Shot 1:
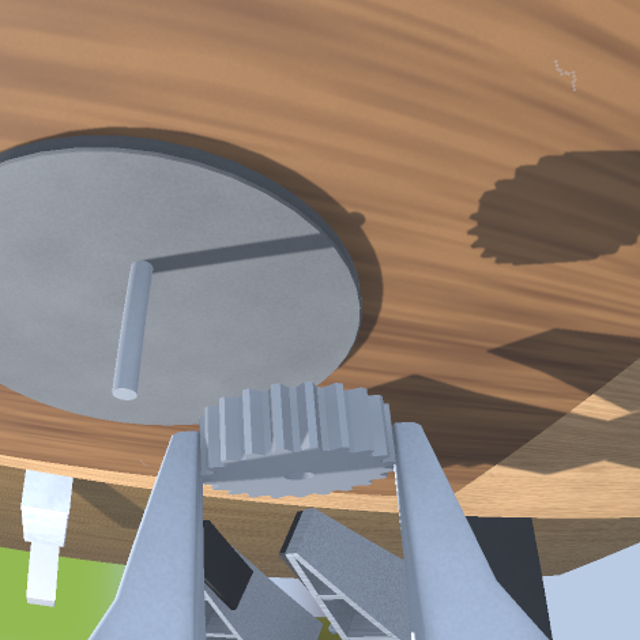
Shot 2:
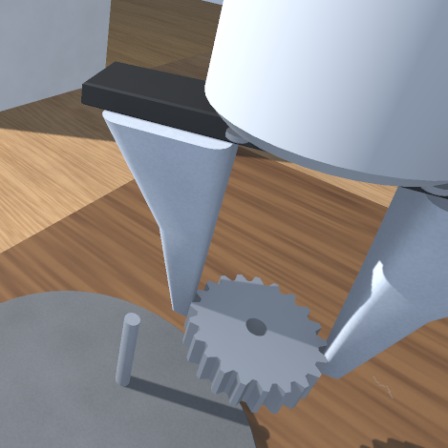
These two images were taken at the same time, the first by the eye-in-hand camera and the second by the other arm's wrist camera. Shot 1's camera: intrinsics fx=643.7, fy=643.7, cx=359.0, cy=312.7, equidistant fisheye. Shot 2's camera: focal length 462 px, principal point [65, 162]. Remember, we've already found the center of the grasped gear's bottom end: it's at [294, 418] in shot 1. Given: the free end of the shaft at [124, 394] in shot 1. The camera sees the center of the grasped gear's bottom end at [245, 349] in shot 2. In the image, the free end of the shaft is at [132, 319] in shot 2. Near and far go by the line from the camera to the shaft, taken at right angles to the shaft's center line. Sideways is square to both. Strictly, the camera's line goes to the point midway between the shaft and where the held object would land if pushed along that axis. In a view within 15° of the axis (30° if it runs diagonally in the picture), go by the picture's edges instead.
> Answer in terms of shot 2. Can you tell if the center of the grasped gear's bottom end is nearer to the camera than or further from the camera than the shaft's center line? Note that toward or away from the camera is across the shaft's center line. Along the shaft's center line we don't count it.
nearer
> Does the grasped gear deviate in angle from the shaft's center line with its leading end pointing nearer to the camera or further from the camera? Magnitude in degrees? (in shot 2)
further, 6°
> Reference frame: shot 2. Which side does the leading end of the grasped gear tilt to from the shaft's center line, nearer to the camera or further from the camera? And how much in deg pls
further, 6°
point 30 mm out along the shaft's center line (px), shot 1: [111, 537]
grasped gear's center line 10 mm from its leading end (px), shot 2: [254, 329]
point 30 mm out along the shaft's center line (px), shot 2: [143, 250]
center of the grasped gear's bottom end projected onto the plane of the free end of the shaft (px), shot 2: [240, 363]
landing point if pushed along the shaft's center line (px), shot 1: [293, 388]
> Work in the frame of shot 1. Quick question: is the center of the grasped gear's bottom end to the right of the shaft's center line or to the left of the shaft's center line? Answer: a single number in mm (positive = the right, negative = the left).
34
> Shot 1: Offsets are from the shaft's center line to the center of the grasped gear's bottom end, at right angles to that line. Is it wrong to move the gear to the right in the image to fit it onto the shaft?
Yes
